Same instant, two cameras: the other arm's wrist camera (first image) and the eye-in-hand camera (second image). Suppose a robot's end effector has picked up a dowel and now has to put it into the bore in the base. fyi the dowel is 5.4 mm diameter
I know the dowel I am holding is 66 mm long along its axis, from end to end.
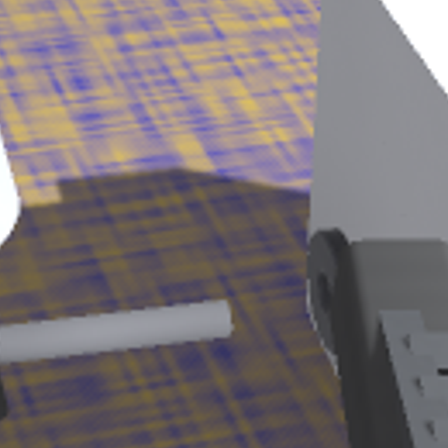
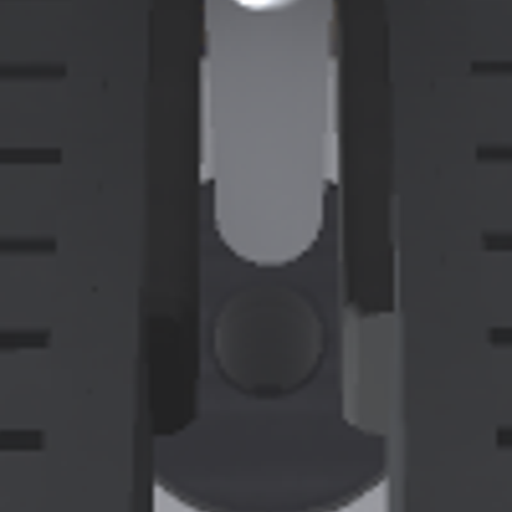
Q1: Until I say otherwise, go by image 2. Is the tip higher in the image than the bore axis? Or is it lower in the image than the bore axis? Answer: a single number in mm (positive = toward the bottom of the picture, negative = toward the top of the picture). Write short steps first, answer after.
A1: Tip at (269,210), bore at (267,336)
Gap along the axis ≈ 14.6 mm
Pushed straight in, it lands at (269,284)
Its miss has a component of 51.9 px toward the top of the picture
Scale that way ≈ 18.8 px/mm
Offset = 51.9 / 18.8 = 2.8 mm
Answer: -2.8
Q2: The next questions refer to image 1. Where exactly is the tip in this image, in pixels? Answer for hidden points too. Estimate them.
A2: (227,318)
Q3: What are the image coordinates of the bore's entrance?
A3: (324,292)
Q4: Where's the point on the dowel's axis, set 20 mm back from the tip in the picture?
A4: (94,333)
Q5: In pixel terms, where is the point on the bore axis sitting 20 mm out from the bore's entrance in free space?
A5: (191,307)
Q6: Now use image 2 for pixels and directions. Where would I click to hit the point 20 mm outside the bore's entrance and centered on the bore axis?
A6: (267,236)
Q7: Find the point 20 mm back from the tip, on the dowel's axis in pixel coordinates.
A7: (268,90)
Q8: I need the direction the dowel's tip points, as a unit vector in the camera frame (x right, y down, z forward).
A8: [-0.01, 0.49, 0.87]
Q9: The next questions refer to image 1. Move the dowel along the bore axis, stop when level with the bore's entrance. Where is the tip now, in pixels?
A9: (323,306)
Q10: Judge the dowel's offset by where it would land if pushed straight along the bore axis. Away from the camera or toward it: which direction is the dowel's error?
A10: Away from the camera.
